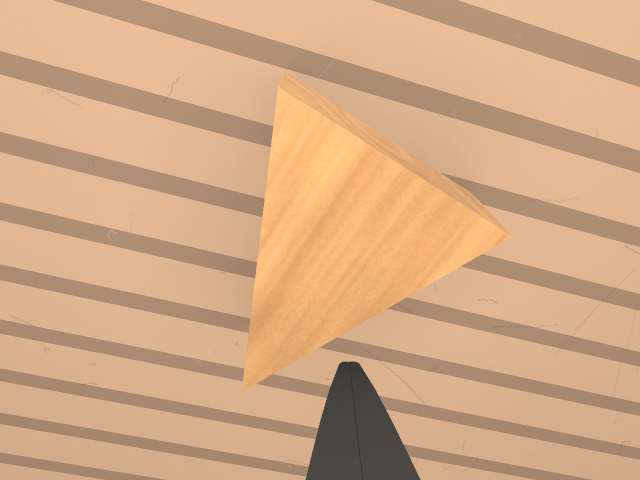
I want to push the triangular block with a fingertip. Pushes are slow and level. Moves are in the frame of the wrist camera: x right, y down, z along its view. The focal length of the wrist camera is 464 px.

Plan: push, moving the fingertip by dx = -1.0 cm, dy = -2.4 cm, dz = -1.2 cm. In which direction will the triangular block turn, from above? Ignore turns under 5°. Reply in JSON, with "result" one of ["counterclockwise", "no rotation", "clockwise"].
{"result": "clockwise"}
